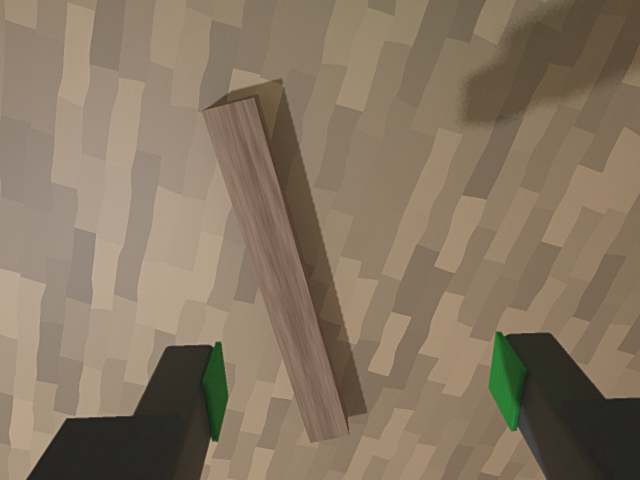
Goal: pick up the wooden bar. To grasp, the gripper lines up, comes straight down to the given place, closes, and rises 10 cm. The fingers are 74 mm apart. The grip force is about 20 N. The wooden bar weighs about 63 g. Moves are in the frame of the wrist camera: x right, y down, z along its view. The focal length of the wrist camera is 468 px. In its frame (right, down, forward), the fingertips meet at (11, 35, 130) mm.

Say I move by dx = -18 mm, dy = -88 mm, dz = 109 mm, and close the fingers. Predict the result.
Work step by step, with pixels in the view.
Open fingertips: (234, 139) and (378, 134)
Their height above the table: 8 mm
Way in: a finger hits the wooden bar at (228, 123).
Answer: A finger hits the wooden bar on the way in.
